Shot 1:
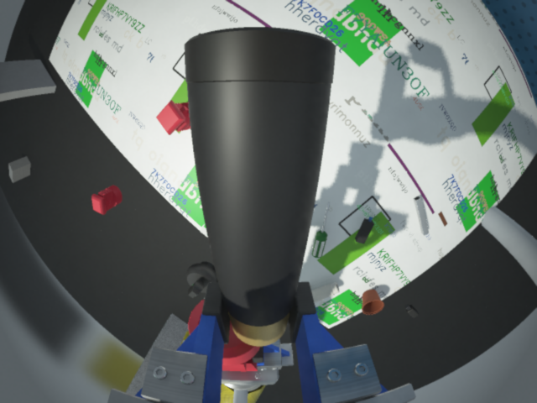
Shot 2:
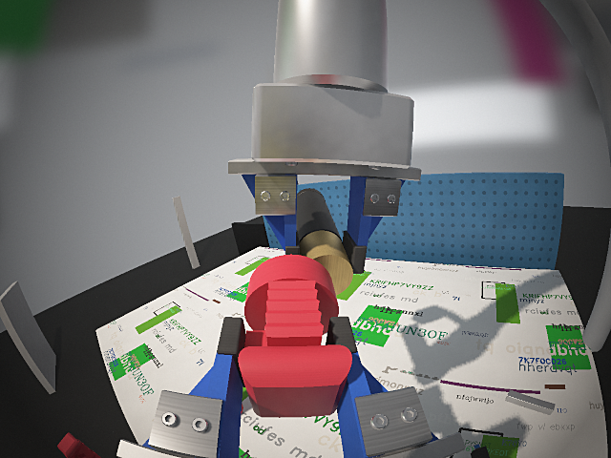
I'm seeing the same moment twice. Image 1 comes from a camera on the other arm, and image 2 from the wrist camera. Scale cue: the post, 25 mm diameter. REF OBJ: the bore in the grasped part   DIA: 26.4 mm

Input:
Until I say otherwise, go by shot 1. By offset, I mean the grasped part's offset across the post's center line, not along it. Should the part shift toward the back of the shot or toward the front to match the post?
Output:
Toward the front
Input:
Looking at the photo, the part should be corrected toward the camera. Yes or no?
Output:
Yes
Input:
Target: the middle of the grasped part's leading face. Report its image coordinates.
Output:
x=224, y=323
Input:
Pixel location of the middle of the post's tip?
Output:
x=259, y=321
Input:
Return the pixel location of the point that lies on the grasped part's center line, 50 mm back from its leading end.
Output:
x=235, y=351
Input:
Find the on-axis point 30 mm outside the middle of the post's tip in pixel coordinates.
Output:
x=259, y=341
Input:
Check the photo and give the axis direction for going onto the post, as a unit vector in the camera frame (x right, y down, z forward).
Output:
[0.03, -0.82, -0.57]
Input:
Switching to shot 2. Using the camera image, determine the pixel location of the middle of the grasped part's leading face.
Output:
x=290, y=289
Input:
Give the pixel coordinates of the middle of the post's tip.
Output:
x=326, y=277
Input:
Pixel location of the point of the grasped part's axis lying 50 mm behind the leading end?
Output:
x=295, y=394
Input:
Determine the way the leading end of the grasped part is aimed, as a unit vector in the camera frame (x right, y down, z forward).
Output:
[-0.08, -0.43, 0.90]
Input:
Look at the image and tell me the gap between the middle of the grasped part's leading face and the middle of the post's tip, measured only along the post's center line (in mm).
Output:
6.7 mm
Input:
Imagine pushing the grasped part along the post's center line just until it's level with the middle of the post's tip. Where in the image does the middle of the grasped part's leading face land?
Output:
x=290, y=280
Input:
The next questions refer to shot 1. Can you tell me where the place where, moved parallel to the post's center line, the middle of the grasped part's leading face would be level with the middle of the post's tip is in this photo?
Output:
x=222, y=317
